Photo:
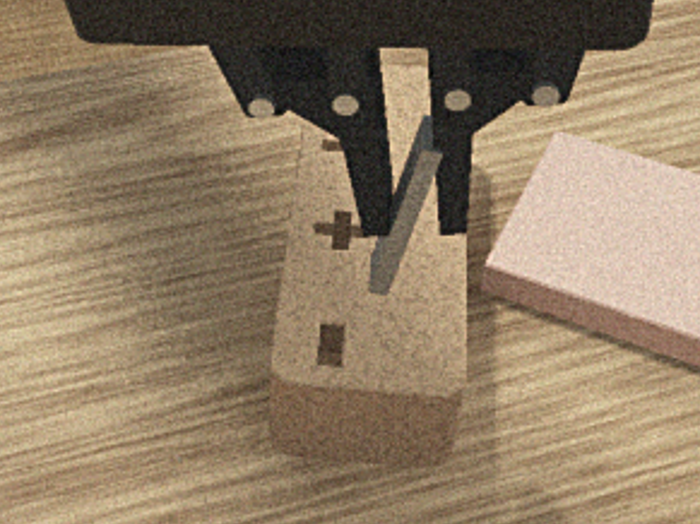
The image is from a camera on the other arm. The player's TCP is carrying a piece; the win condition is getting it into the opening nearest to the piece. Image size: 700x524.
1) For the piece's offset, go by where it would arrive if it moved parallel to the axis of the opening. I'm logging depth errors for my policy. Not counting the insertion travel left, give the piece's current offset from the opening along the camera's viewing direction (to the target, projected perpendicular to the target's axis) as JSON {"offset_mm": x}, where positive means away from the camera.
{"offset_mm": 2}
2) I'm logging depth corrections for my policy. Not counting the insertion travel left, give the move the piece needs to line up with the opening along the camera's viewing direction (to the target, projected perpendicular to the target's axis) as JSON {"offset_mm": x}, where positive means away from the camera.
{"offset_mm": -2}
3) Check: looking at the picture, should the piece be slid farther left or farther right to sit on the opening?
Farther left
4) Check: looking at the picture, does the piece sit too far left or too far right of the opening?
Too far right
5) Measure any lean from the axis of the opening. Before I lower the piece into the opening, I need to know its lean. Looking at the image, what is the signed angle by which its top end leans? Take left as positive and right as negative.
-11°
